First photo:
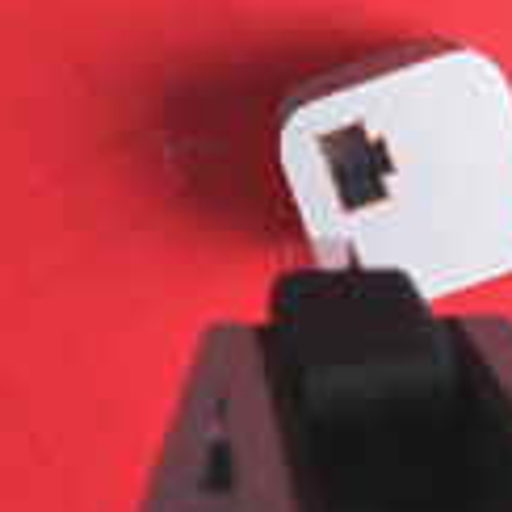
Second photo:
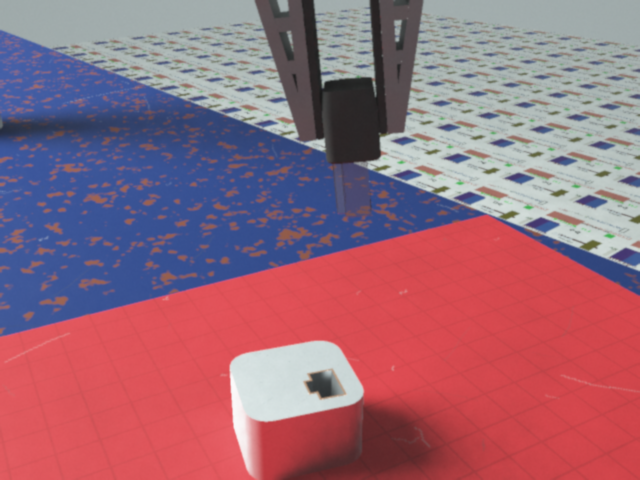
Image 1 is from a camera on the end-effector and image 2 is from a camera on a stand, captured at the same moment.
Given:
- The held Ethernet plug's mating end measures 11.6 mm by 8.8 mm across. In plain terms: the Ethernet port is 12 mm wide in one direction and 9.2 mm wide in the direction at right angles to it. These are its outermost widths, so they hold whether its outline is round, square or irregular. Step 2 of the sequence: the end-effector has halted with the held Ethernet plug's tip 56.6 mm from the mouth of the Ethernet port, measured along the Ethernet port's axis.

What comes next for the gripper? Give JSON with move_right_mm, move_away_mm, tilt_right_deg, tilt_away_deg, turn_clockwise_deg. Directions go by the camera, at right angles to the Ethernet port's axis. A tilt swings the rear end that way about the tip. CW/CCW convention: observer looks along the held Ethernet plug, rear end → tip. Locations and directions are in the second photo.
{"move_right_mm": -8.1, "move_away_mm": 0.5, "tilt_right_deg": 6, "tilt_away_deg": -3, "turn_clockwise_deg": -20}
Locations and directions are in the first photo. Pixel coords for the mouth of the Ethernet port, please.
(353, 167)
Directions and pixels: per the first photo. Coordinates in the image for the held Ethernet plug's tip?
(316, 293)
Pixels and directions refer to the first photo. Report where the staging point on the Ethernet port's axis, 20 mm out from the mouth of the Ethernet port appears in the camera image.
(364, 202)
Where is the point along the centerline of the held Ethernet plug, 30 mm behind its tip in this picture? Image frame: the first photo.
(374, 447)
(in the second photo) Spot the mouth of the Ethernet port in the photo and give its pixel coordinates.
(326, 383)
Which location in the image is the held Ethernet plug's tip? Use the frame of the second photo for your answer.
(358, 209)
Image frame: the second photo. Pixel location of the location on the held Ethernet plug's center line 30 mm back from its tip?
(348, 94)
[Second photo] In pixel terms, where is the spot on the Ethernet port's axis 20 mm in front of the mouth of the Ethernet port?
(326, 326)
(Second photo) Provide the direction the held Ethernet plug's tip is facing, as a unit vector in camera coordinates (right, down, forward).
[0.10, 0.92, 0.39]
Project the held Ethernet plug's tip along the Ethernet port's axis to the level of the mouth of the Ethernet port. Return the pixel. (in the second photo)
(354, 385)
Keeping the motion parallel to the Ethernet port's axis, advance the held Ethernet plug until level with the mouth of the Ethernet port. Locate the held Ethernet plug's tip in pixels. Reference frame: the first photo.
(299, 164)
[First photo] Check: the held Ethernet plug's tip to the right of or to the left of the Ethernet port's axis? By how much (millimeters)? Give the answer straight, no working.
Left, 8.1 mm
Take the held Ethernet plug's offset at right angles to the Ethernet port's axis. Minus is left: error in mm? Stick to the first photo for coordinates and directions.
-8.1 mm
